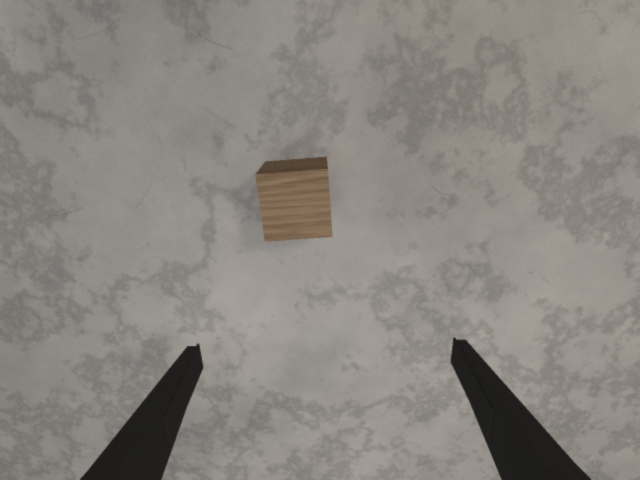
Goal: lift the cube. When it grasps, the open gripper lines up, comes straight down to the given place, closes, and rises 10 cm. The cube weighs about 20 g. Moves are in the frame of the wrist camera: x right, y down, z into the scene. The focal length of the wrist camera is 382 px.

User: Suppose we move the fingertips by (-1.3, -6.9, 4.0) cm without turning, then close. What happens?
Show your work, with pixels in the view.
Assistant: Open fingertips: (200, 192) and (397, 187)
Their height above the table: 1.3 cm
Way in: clear.
The fingers overlap it by 1.9 cm from their tips.
Width at the pads: 3.2 cm
Once gripped, the pads press on it head-on.
Weight: about 20 g
Center of mass: (297, 197), 0.3 cm horizontally from the middle of where it's gripped
The pads can hold that.
Answer: It's held firmly, and lifts cleanly.

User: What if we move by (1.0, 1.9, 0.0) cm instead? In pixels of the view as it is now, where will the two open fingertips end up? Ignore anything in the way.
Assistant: (227, 404) and (478, 398)

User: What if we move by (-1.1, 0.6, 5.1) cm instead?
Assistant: (210, 337) and (396, 332)
